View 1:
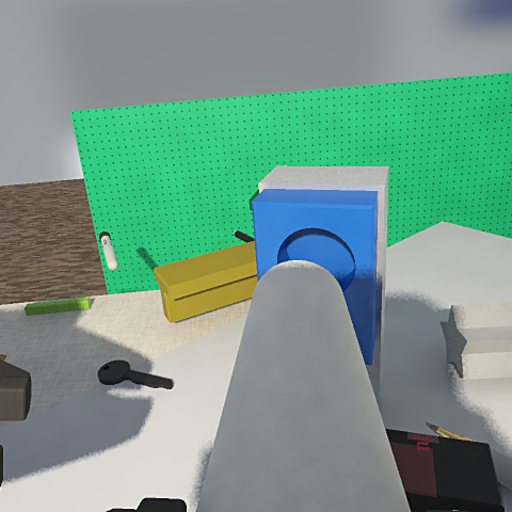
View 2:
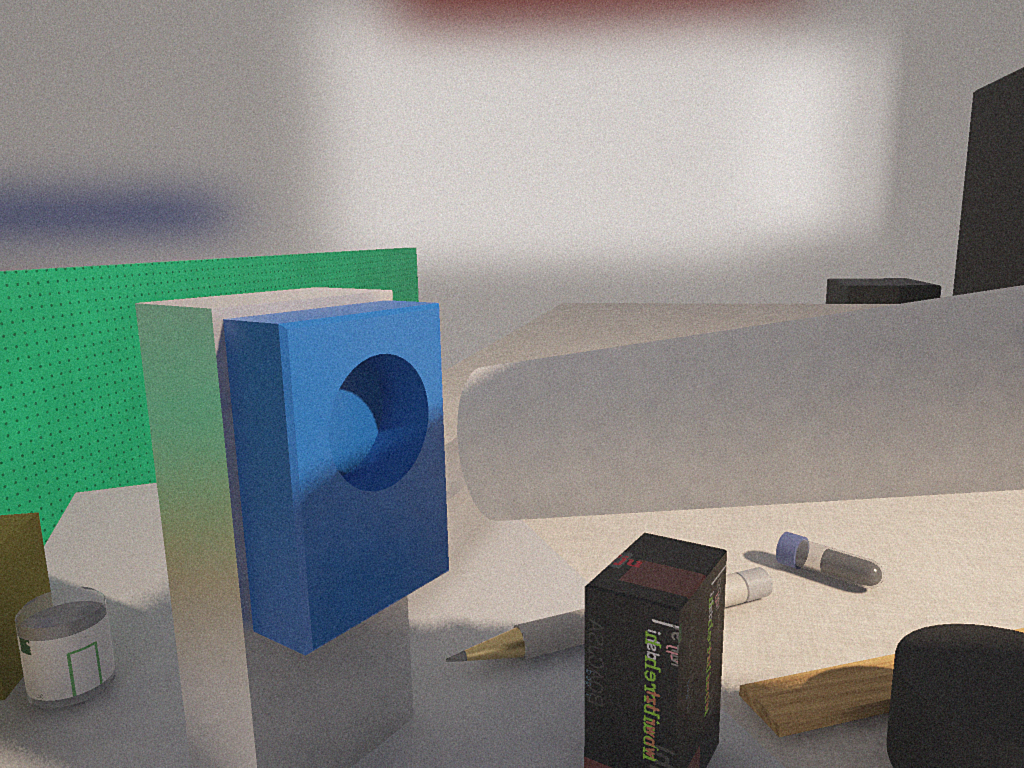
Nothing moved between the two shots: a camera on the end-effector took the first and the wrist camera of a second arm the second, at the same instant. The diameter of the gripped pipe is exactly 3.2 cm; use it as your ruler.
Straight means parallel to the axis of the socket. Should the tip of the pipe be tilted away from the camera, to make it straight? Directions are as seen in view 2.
Yes
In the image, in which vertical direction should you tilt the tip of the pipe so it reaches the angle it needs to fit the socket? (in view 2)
Up
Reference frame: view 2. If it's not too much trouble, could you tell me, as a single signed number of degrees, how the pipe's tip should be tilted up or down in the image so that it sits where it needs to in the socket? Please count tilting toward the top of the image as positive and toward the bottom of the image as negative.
+15°
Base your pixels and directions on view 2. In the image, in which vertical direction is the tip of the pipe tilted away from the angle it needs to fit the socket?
Down
